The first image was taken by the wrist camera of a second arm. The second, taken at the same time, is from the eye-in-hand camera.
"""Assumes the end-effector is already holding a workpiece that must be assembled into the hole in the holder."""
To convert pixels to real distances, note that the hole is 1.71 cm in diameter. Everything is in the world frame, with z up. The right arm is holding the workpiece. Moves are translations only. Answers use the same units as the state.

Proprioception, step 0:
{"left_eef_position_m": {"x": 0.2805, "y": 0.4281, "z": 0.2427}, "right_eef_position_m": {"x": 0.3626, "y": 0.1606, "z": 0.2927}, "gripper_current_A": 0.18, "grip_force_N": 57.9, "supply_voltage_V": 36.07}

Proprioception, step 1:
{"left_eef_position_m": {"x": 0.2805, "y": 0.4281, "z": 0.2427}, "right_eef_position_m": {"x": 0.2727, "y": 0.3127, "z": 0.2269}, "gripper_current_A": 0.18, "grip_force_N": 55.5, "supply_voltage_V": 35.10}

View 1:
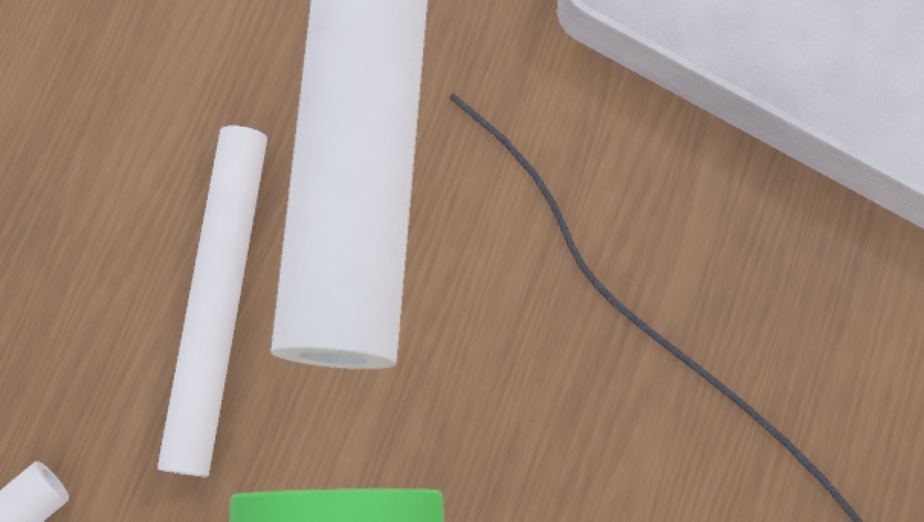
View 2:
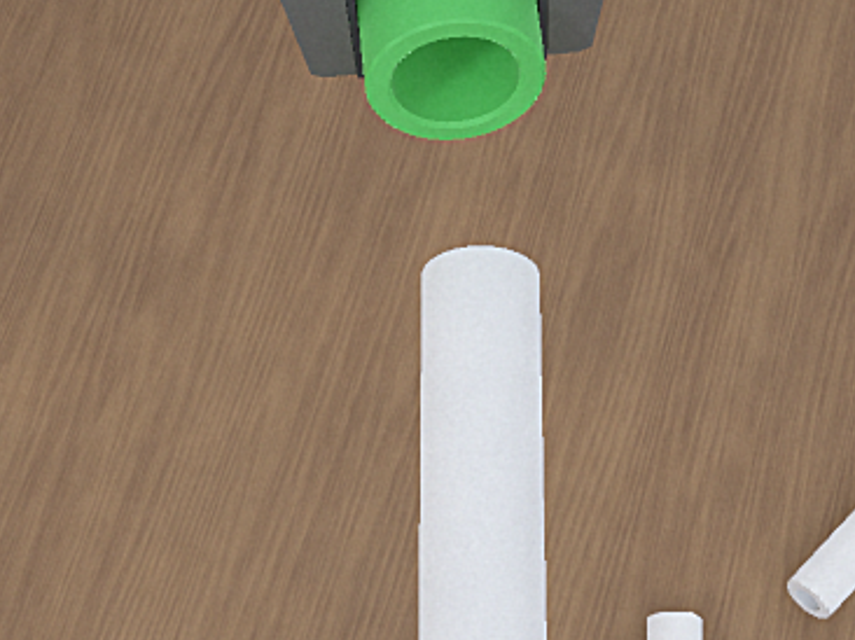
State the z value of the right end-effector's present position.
0.2269 m
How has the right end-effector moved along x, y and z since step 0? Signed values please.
{"x": -0.0899, "y": 0.1521, "z": -0.0658}
